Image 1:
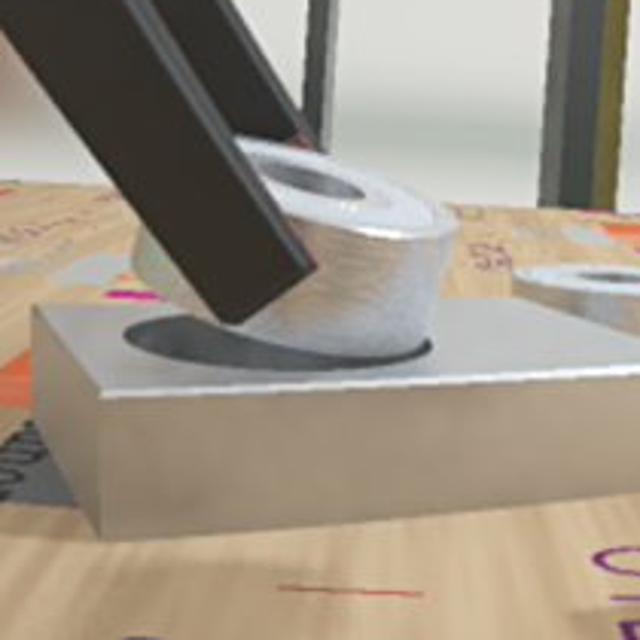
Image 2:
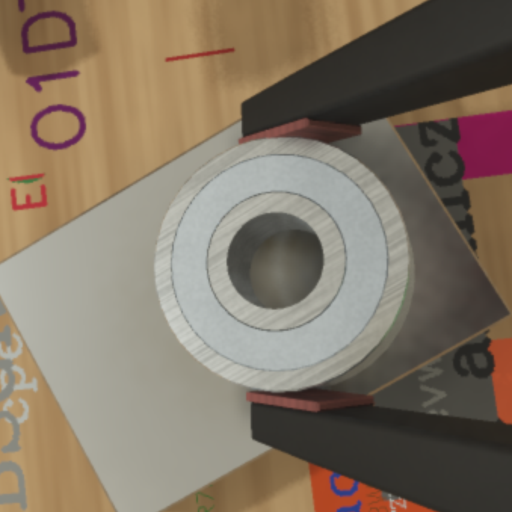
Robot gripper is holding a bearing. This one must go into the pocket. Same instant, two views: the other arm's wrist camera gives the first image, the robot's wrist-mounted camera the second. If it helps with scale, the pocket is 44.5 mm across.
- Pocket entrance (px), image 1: [278, 337]
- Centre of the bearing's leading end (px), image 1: [278, 293]
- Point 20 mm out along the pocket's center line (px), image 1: [283, 196]
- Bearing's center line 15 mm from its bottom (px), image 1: [305, 194]
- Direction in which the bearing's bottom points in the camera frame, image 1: [-0.31, 0.94, 0.17]
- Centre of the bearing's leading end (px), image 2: [292, 272]
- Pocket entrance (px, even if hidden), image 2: [286, 255]
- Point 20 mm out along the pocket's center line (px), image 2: [292, 249]
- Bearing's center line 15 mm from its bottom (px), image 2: [276, 261]
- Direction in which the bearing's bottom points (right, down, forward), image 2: [0.36, 0.16, 0.92]
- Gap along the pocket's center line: 5.8 mm
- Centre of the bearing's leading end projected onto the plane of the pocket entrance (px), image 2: [291, 273]
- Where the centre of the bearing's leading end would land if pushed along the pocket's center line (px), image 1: [277, 333]
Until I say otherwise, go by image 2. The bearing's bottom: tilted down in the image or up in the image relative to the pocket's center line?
Down
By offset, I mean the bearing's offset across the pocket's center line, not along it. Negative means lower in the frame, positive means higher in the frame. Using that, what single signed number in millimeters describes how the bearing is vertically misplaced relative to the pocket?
-3.6 mm
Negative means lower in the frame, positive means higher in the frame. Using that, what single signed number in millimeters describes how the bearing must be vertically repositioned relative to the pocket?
+3.6 mm
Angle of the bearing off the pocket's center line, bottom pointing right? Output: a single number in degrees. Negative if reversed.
+14
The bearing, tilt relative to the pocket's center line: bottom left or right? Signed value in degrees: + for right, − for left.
+14
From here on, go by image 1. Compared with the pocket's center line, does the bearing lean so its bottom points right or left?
Left
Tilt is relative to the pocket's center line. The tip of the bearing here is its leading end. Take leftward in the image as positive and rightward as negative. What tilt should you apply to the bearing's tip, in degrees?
-12°
